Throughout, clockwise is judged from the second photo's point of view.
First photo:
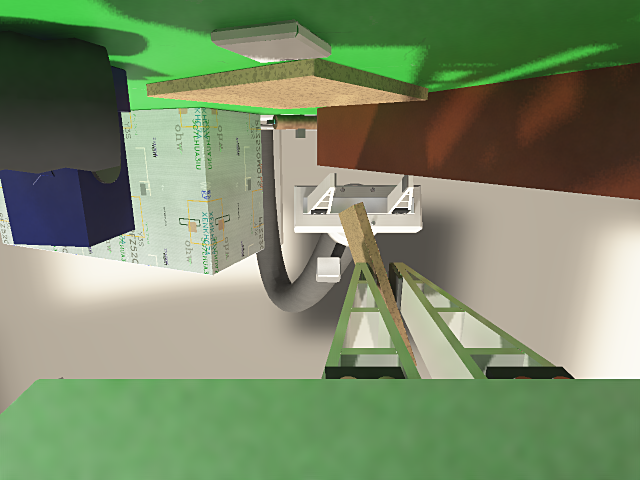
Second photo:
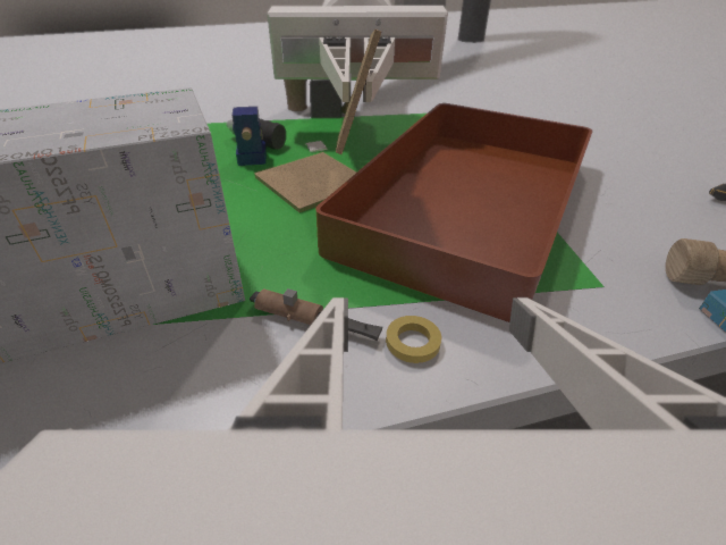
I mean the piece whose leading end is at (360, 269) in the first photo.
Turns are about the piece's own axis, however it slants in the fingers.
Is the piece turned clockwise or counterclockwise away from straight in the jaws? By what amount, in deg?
clockwise, 18.7°
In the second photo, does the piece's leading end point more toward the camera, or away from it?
toward
